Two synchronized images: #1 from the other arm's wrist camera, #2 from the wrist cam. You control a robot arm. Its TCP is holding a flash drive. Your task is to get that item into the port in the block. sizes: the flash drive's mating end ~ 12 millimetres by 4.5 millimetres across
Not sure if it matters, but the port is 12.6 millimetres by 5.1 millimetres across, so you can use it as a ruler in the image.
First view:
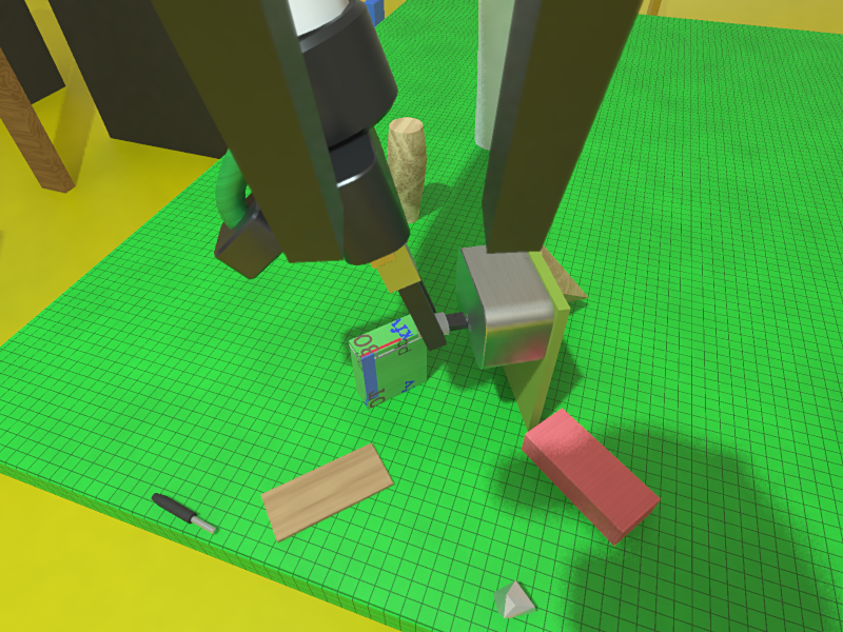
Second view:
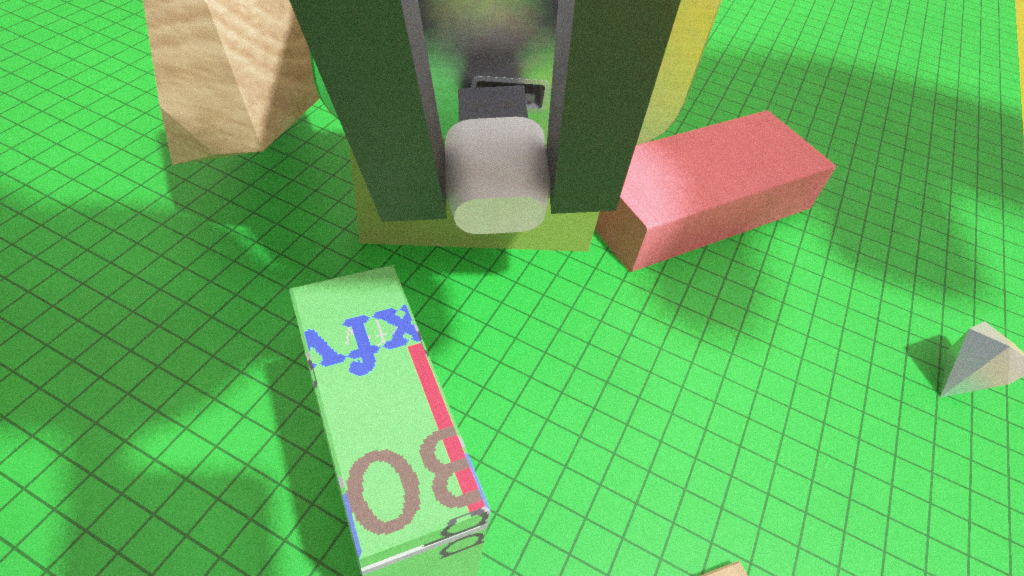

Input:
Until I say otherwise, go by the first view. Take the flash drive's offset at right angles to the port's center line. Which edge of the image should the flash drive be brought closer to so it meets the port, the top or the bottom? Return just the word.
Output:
bottom

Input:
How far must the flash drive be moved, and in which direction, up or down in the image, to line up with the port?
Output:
3 mm down

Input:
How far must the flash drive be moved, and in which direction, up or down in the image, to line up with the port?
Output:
3 mm down

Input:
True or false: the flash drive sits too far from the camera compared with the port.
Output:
True

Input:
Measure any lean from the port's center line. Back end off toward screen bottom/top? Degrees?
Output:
Toward screen bottom, 2°
